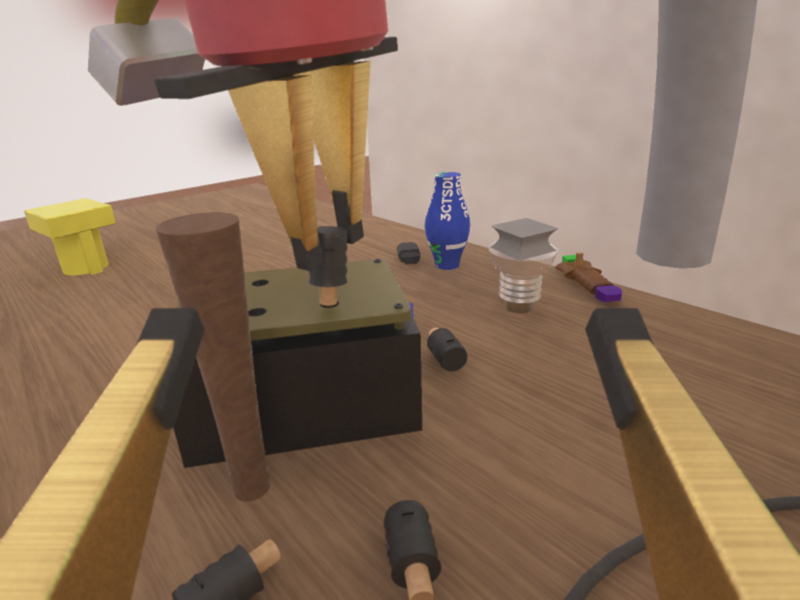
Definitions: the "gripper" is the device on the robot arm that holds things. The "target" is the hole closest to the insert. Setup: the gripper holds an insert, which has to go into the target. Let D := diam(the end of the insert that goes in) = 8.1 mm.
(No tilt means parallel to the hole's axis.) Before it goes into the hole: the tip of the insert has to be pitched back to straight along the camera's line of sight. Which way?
Away from the lens

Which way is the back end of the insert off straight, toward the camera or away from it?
Away from the camera, by 5°.

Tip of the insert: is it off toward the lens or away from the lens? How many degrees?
Toward the lens, 5°

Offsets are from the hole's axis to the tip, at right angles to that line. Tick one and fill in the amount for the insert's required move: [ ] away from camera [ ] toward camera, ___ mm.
Away from camera, 4 mm

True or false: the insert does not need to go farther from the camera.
False

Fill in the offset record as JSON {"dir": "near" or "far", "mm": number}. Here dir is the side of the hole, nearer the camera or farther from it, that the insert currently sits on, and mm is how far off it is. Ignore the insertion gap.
{"dir": "near", "mm": 4}

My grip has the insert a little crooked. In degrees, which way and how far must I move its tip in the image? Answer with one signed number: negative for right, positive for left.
-5°

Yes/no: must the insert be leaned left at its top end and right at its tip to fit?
yes
